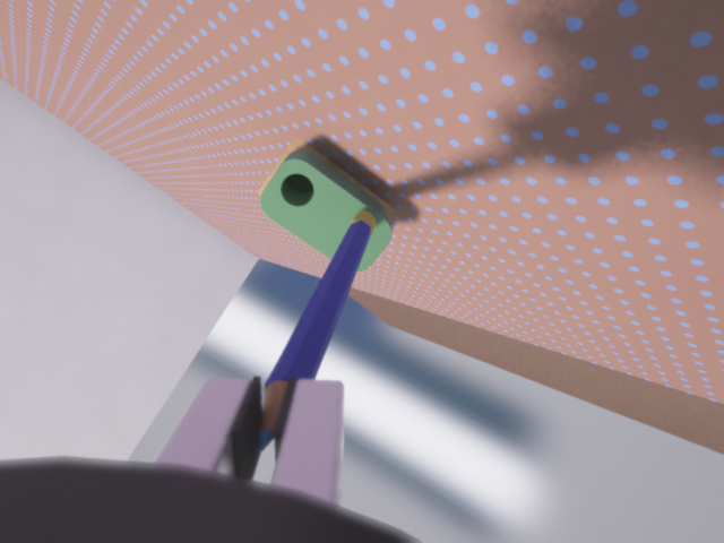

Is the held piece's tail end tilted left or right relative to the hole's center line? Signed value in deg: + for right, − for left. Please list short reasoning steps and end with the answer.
Leading end at (364, 221)
50 mm back along its center line: (345, 263)
If it were straight, that would be at (371, 258)
The difference has a component of 26.3 px left
At about 2.61 px/mm, that's 26.3 / 2.61 = 10.1 mm
Its tail end leans asin(10.1 / 50) = 12° that way, so its leading end points right
So: -12
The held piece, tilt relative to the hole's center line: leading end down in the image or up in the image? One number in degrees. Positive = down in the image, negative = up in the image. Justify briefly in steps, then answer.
Leading end at (364, 221)
50 mm back along its center line: (345, 263)
If it were straight, that would be at (371, 258)
The difference has a component of 5.6 px down in the image
At about 2.42 px/mm, that's 5.6 / 2.42 = 2.3 mm
Its tail end leans asin(2.3 / 50) = 3° that way, so its leading end points up in the image
So: -3
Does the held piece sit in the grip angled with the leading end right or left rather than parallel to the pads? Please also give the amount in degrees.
10° right
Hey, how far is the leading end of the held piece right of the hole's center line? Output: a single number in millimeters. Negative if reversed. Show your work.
Leading end at (364, 221), hole at (297, 190)
Gap along the axis ≈ 1.1 mm
Pushed straight in, it lands at (364, 220)
Its miss has a component of 66.4 px right
Scale that way ≈ 2.07 px/mm
Offset = 66.4 / 2.07 = 32.1 mm
So: 32.1
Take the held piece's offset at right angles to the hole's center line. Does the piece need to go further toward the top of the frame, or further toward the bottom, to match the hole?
Further toward the top
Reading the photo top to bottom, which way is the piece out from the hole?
Toward the bottom
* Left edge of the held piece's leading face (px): (355, 220)
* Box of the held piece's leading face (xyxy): [355, 212, 373, 229]
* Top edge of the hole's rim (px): (296, 173)
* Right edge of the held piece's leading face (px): (373, 221)
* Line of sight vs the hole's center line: 14°
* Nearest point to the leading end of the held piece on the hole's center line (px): (297, 190)
